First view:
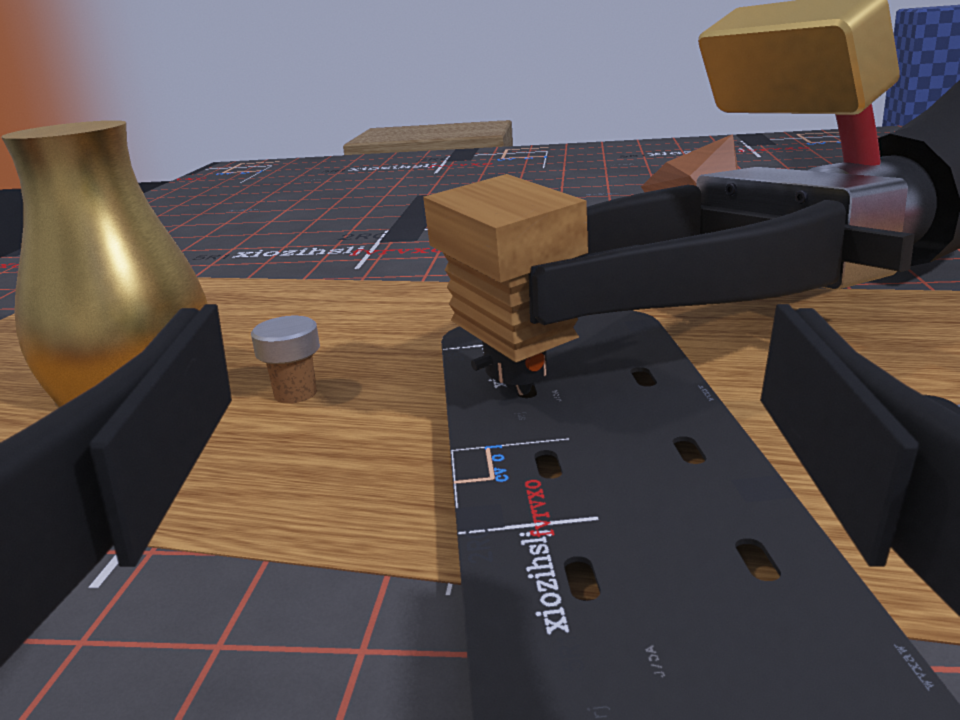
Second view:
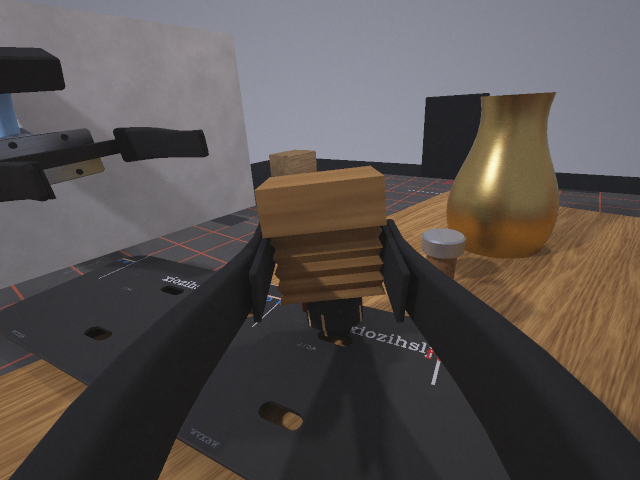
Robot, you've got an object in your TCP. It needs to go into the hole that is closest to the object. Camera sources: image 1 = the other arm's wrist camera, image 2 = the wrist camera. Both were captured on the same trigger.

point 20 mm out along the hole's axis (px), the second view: [332, 298]
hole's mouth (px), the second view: [334, 337]
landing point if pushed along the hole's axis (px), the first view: [517, 389]
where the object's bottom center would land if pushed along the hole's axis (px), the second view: [337, 333]

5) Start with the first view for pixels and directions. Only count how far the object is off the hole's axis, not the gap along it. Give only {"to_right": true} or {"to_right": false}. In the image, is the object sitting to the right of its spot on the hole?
{"to_right": false}

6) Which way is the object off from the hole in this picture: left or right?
left

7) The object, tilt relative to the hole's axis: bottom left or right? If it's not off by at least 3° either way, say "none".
none

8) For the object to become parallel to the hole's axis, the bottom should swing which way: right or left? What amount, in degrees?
left, 1°

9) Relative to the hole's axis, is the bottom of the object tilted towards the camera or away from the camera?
away

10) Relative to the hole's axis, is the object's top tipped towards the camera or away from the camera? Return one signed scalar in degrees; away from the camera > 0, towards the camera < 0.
-5
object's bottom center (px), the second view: [337, 332]
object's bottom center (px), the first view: [517, 387]

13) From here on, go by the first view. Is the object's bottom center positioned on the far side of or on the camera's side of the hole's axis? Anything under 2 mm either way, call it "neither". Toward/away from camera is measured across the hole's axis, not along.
neither
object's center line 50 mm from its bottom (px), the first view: [506, 254]
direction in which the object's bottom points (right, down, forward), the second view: [0.11, 0.94, 0.31]
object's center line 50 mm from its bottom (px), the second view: [324, 223]
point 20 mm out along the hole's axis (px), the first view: [522, 335]

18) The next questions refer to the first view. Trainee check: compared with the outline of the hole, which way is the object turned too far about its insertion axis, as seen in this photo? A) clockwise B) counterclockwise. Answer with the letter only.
B
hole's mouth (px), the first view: [525, 388]

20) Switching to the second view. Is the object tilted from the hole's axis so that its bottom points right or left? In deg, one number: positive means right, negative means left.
3

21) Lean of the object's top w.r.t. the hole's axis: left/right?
left

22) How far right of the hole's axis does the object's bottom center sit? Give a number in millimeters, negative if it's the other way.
1.1

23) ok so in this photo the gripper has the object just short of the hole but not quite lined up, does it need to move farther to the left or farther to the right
farther to the left

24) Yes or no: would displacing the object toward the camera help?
Yes

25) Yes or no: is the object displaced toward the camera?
No
